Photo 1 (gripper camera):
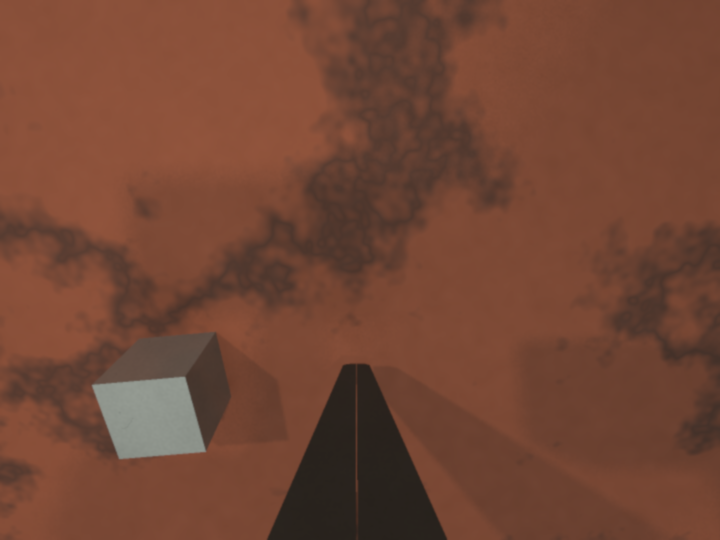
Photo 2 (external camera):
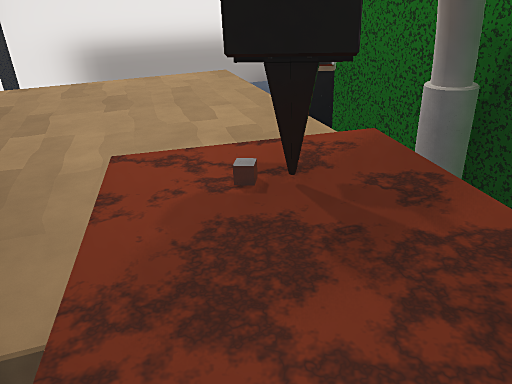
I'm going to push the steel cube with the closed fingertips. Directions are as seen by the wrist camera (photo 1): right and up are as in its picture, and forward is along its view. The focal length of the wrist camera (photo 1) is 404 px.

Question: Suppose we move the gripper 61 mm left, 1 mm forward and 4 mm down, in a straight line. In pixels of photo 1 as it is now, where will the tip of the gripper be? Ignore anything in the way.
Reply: [125, 385]

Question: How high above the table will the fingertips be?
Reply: 9 mm

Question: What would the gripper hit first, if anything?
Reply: The steel cube
